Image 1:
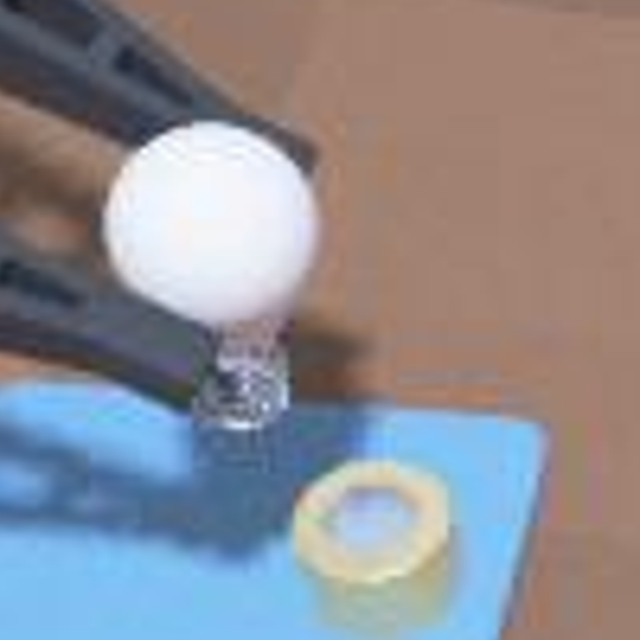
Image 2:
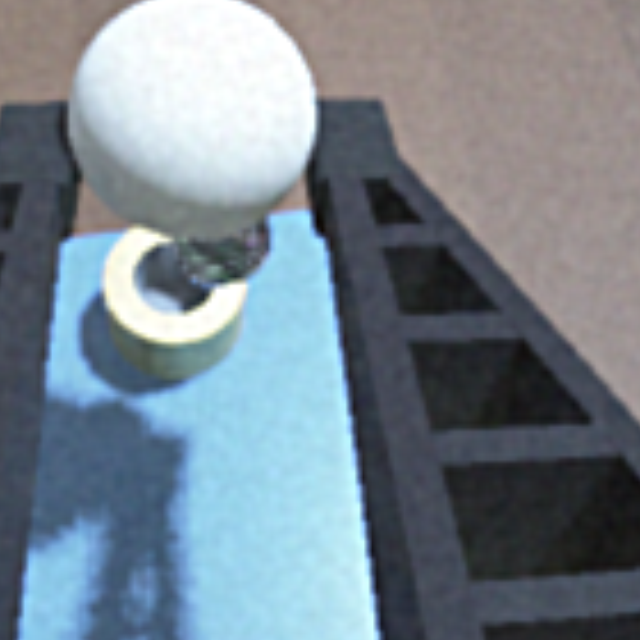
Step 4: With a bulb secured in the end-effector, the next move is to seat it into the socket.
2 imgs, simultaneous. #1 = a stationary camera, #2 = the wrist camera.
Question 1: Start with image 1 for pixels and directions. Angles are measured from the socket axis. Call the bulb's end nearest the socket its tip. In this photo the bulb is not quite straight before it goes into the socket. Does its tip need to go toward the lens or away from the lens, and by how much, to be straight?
Away from the lens, 7°
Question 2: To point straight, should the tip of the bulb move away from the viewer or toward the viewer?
away
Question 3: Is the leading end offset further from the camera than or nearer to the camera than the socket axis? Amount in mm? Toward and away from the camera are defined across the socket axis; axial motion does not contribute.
0 mm
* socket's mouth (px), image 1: (371, 517)
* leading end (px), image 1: (242, 402)
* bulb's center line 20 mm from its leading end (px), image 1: (221, 275)
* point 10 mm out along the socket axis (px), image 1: (358, 467)
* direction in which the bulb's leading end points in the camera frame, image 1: [-0.05, 0.71, 0.71]
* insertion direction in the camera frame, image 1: [-0.01, 0.61, 0.79]
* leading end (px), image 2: (224, 246)
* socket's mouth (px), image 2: (174, 277)
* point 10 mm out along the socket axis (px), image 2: (173, 243)
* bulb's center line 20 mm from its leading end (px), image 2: (201, 154)
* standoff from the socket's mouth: 27 mm
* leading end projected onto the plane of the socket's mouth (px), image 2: (221, 339)
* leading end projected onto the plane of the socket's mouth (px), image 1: (281, 541)
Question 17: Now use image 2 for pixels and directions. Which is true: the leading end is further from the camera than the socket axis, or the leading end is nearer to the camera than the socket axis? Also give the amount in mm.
10 mm nearer
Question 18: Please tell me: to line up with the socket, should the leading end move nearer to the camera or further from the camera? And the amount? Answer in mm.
10 mm further
